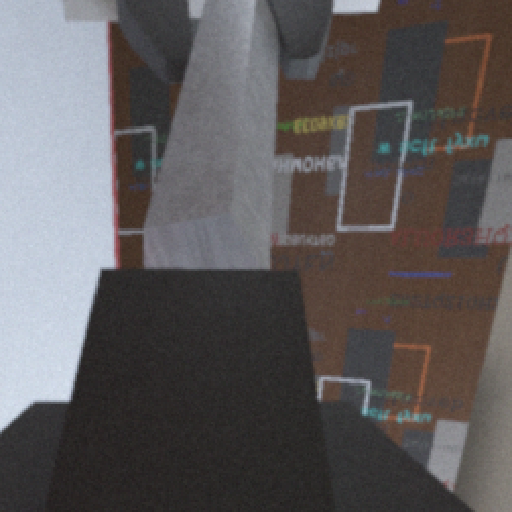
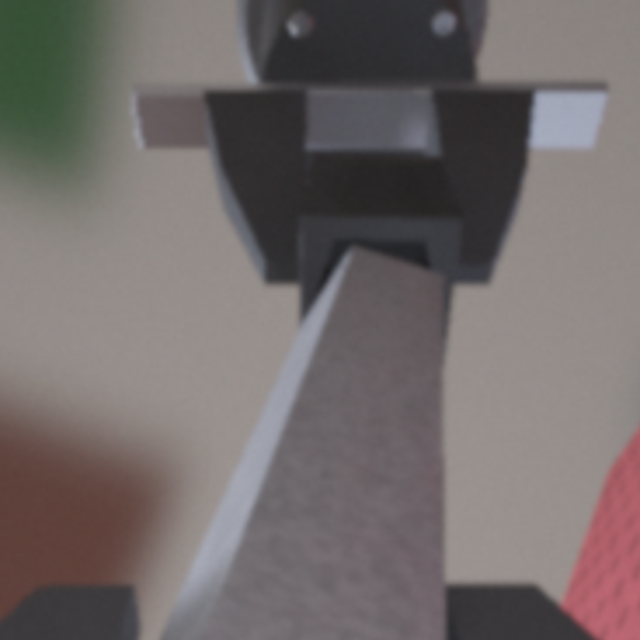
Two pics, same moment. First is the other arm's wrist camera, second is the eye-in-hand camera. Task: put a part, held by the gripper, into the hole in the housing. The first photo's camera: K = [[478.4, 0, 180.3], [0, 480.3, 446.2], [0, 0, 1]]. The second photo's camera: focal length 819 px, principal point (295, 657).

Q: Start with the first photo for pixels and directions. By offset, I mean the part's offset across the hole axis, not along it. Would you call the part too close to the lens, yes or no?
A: Yes

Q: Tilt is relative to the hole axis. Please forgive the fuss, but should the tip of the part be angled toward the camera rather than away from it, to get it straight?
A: Yes

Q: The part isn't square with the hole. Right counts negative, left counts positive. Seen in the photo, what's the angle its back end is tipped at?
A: -4°

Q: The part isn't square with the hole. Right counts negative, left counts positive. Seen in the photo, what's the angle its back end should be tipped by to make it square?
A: 4°

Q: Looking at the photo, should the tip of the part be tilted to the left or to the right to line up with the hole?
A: To the right.
